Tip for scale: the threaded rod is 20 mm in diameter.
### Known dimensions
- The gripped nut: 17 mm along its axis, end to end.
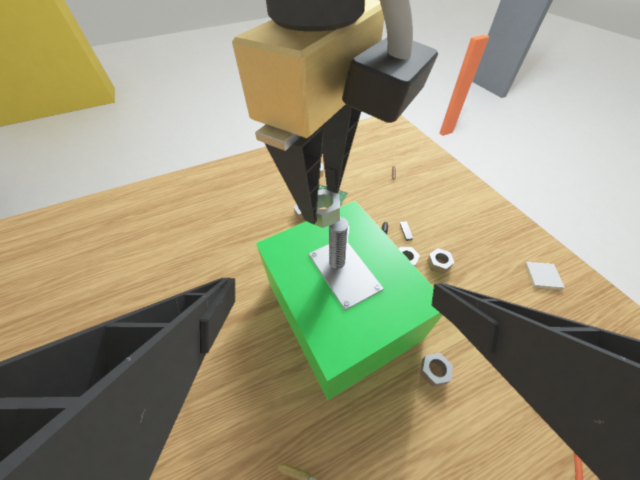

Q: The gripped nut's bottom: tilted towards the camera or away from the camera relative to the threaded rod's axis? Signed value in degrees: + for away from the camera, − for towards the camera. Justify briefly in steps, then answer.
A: If it were straight, the gripped nut would be seen about 43° from end-on
It's seen about 47° from end-on
Its back end leans 47 - 43 = 4° away from the camera, so its bottom points towards the camera
Final answer: -4
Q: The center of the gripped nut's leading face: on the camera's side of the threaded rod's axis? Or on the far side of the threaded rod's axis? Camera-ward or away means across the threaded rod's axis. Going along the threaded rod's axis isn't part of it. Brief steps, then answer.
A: Bottom at (323, 214), threaded rod at (338, 223)
Gap along the axis ≈ 5.9 mm
Pushed straight on, it lands at (323, 218)
Its miss has a component of 4.8 px away from the camera
Scale that way ≈ 0.77 px/mm
Offset = 4.8 / 0.77 = 6.2 mm
Final answer: far side
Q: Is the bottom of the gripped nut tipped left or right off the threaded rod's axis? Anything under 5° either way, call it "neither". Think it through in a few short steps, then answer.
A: Bottom at (323, 214)
10 mm back along its center line: (322, 207)
If it were straight, that would be at (323, 207)
The difference has a component of 0.5 px left
At about 1.06 px/mm, that's 0.5 / 1.06 = 0.5 mm
Its back end leans asin(0.5 / 10) = 3° that way, so its bottom points right
Final answer: neither
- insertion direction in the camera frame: [0.03, 0.61, 0.79]
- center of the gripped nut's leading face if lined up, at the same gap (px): (339, 219)
